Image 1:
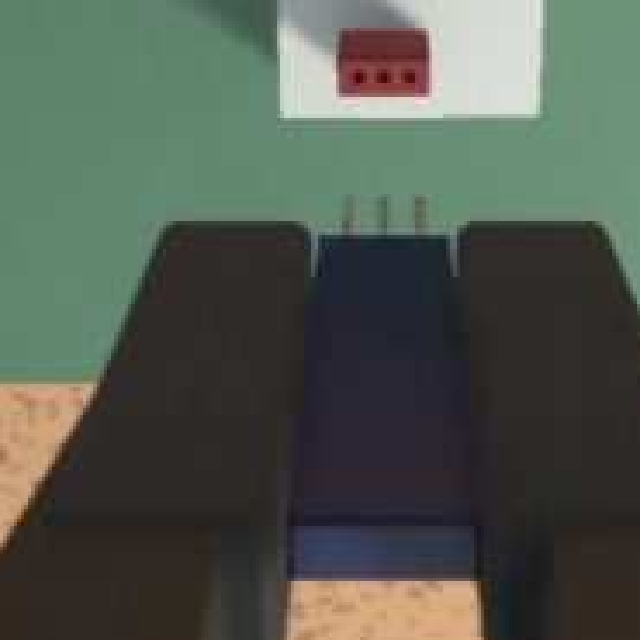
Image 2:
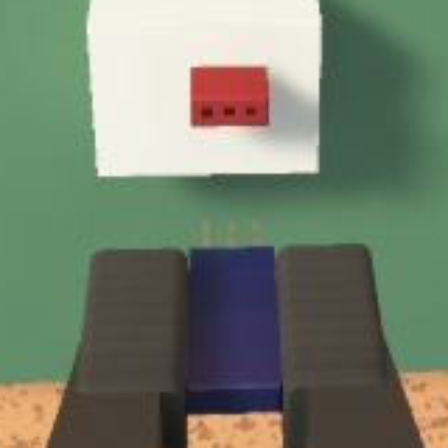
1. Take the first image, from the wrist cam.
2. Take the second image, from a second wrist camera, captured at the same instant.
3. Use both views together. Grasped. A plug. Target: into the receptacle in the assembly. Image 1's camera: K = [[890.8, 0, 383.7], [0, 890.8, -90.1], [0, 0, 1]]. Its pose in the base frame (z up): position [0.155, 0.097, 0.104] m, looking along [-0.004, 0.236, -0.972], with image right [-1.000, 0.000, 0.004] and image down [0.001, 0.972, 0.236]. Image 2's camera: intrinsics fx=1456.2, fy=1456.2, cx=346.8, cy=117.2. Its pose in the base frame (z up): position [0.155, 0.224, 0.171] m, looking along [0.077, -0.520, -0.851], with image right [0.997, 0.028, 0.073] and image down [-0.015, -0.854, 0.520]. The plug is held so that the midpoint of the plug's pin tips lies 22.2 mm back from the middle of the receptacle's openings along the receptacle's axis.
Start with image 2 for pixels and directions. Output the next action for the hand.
It's lined up and straight, so slide it straight in.
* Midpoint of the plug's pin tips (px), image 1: x=384, y=202
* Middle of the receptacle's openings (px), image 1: x=383, y=77
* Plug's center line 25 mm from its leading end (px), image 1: x=384, y=499
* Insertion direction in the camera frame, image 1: [0.00, -0.24, 0.97]
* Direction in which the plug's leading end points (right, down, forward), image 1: [0.00, -0.24, 0.97]
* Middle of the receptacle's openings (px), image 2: x=229, y=112
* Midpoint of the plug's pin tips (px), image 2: x=231, y=222
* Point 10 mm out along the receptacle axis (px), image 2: x=230, y=158
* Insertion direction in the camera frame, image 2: [-0.07, -0.52, 0.85]
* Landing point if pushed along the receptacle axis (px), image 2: x=230, y=113
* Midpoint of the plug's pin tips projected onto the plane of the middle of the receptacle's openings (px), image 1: x=383, y=76
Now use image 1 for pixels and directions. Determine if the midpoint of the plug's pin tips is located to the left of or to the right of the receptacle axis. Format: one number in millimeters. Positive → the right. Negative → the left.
-0.1
